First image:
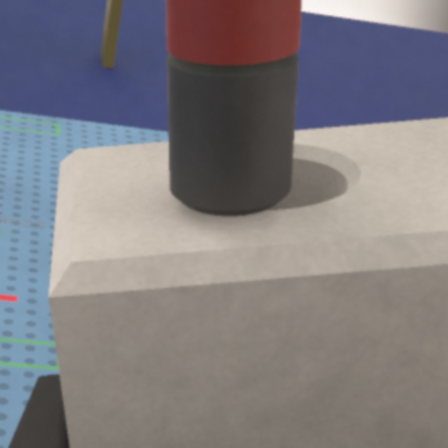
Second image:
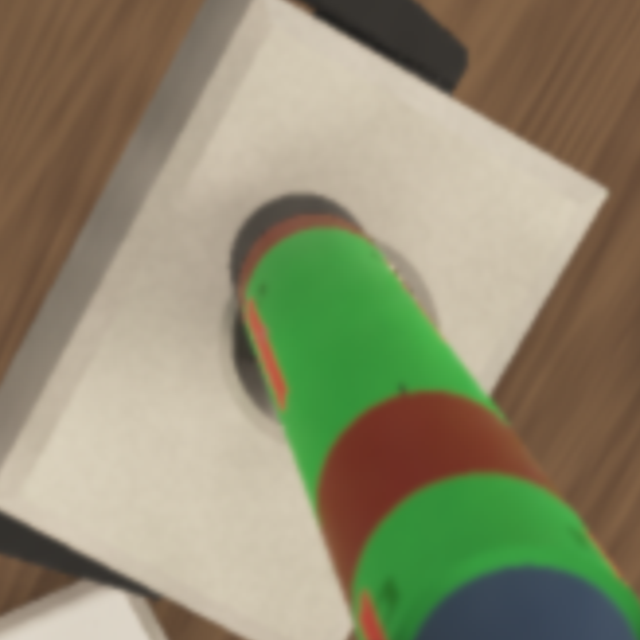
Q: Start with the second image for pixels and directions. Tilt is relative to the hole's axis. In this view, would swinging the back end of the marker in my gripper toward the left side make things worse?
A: Yes
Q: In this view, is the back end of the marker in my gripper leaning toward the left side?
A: Yes
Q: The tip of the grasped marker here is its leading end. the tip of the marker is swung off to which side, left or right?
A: right
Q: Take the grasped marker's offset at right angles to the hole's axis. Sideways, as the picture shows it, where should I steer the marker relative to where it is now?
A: Further right
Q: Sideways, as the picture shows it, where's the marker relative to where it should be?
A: Too far left
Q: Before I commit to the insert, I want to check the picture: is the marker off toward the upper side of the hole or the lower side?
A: It's off toward the upper side in the picture.
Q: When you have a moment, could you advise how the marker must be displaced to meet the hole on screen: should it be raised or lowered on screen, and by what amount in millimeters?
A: Lowered, 6.9 mm
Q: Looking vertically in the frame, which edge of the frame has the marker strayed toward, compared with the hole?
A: The top edge
